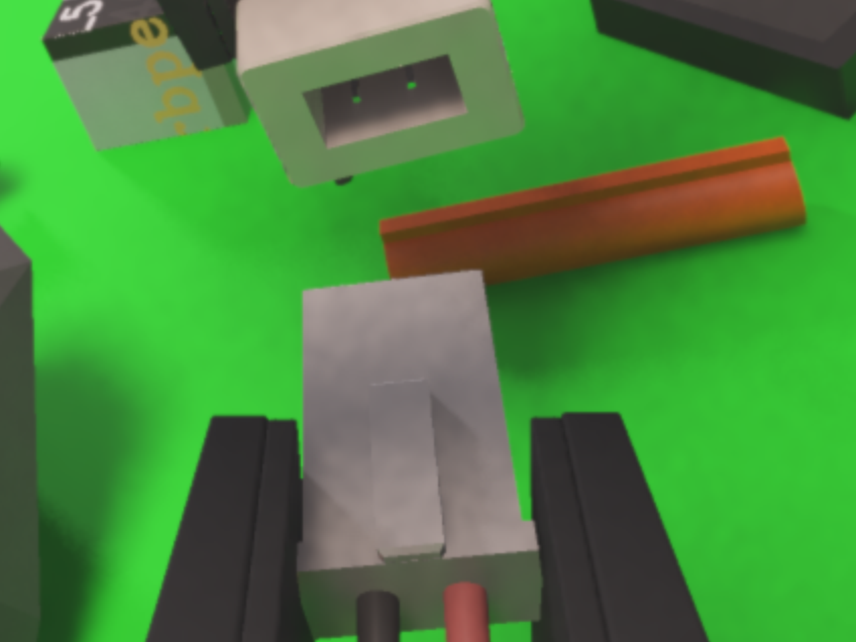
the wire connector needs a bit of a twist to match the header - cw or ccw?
ccw
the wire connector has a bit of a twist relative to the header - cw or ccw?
cw
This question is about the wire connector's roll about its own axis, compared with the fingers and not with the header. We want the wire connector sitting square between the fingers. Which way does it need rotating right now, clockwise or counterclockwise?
It needs rotating clockwise, by 6°.
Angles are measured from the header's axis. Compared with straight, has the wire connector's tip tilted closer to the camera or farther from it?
Farther from the camera.
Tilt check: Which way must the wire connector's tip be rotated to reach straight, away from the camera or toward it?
The tip must be rotated 5° toward the camera.
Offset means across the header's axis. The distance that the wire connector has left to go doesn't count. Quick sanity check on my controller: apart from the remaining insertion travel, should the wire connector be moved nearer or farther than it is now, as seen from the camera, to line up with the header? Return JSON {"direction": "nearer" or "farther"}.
{"direction": "farther"}
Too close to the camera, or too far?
Too close.
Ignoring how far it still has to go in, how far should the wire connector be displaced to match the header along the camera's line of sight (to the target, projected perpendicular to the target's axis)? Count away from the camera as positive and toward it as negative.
+1.8 mm
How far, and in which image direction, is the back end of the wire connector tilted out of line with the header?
2° to the left
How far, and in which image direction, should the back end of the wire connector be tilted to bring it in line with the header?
2° to the right
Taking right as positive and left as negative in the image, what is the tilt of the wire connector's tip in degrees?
2°
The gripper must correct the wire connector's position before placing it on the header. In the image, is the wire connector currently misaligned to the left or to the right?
To the left
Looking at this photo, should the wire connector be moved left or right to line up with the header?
It should be moved right.
